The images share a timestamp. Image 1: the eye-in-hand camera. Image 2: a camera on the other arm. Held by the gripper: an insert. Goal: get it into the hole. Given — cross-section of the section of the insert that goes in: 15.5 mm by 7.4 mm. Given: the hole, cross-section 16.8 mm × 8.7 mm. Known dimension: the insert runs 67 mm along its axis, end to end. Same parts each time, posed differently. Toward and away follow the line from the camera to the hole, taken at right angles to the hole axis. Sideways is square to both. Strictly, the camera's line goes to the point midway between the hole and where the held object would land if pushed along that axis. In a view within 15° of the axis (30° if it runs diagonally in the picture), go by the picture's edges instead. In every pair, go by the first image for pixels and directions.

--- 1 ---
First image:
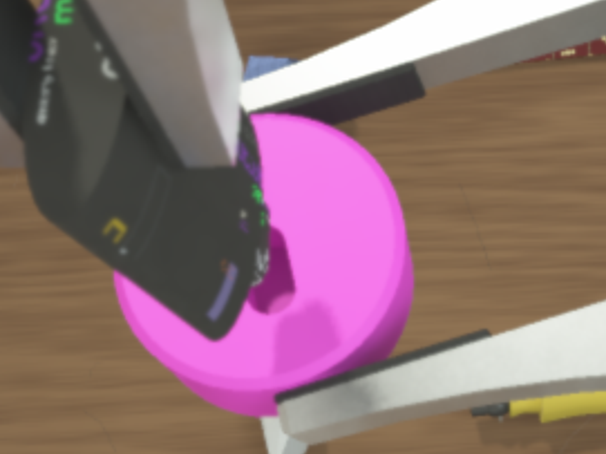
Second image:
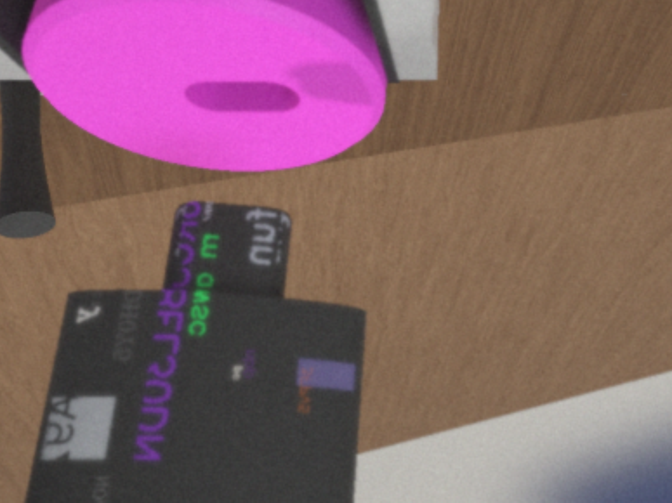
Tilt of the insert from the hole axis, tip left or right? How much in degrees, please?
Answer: right, 5°
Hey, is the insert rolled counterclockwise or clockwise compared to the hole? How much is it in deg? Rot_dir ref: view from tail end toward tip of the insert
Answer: clockwise, 15°
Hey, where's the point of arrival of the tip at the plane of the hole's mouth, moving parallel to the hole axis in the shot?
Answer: [267, 277]
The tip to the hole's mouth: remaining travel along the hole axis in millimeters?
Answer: 18.4 mm

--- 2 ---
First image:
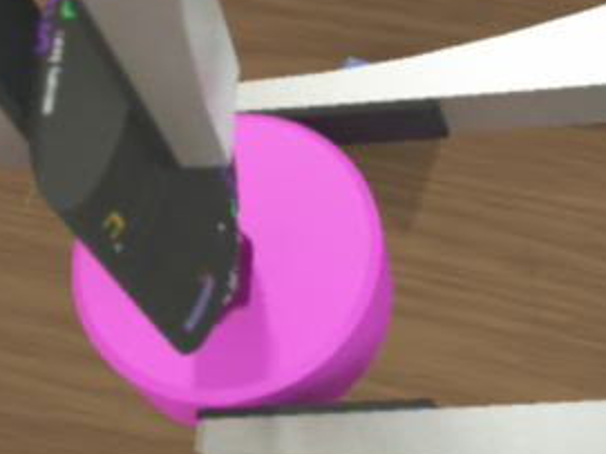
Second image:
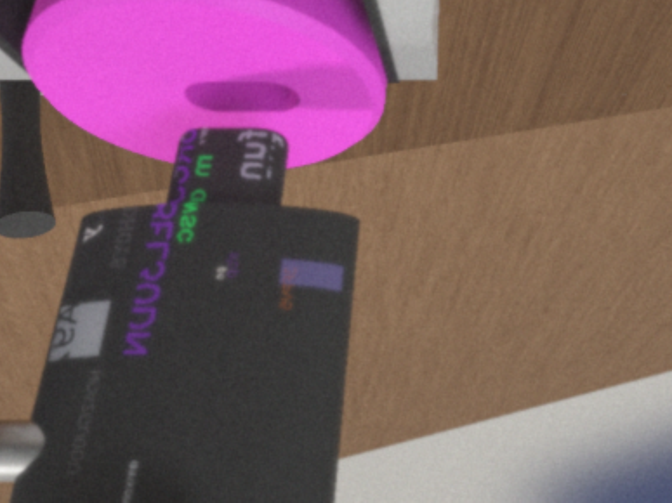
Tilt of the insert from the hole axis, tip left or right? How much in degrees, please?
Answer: 0°
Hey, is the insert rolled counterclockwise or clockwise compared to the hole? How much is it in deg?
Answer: 0°
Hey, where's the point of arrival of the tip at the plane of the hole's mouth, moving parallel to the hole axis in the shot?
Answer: [225, 276]
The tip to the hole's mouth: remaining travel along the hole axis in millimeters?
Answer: 7.1 mm

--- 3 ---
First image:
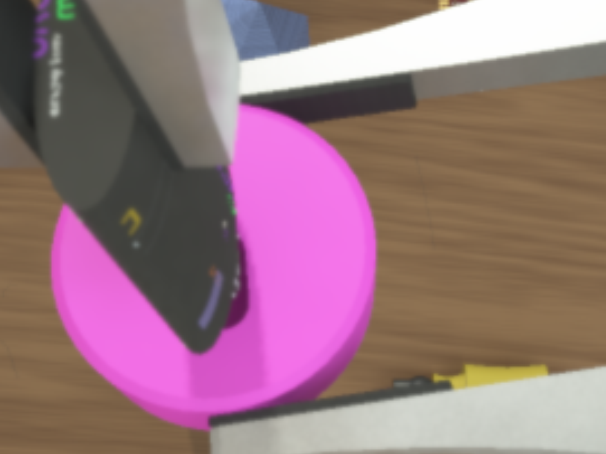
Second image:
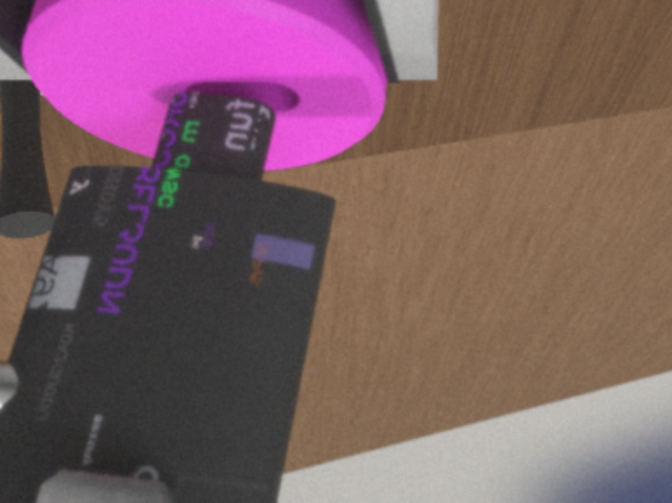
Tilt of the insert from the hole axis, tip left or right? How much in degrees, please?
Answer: right, 3°
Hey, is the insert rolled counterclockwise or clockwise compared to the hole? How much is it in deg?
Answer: clockwise, 2°
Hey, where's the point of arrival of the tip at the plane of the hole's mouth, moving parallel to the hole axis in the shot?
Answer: [217, 263]
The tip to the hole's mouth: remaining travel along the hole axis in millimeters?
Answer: 1.3 mm

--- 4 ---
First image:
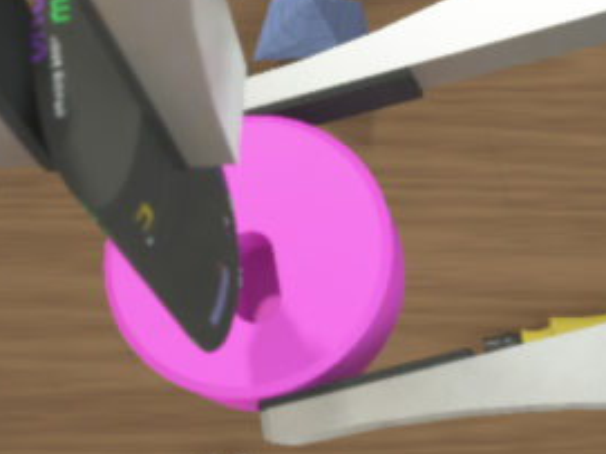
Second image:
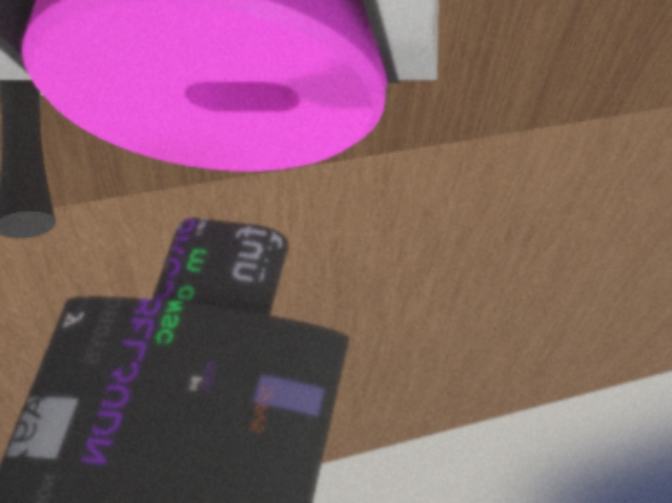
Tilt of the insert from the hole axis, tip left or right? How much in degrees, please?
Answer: left, 1°
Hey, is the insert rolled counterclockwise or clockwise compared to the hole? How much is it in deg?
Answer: 0°
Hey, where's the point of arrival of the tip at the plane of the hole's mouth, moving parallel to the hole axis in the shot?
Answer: [244, 287]
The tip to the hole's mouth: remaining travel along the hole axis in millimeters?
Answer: 20.6 mm

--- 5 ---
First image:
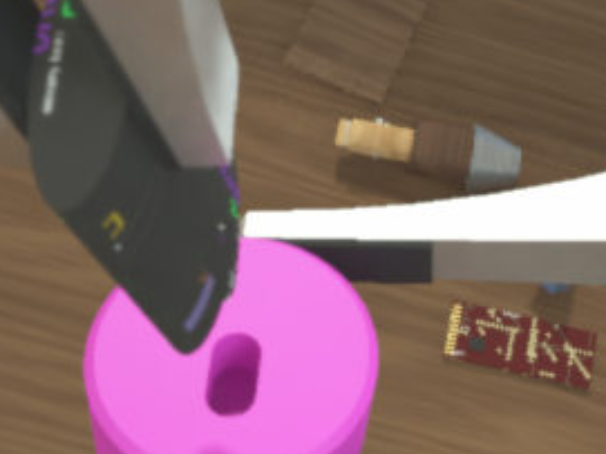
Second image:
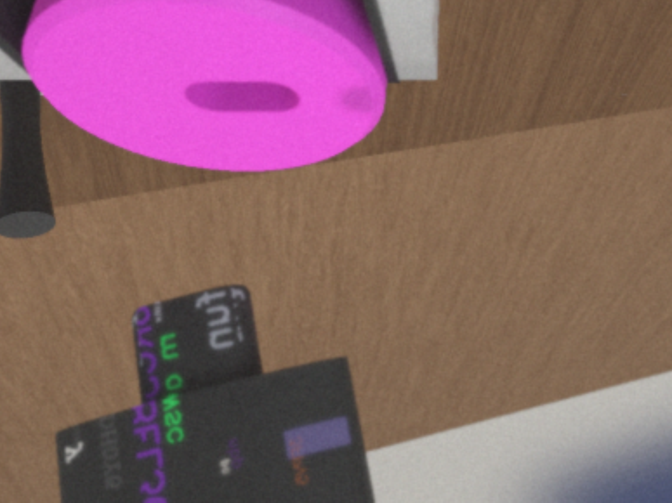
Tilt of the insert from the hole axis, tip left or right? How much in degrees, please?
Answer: right, 12°
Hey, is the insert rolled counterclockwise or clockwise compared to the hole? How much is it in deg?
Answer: counterclockwise, 1°
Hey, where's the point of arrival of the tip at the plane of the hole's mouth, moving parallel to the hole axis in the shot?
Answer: [215, 355]
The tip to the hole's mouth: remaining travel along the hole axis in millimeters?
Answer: 29.5 mm
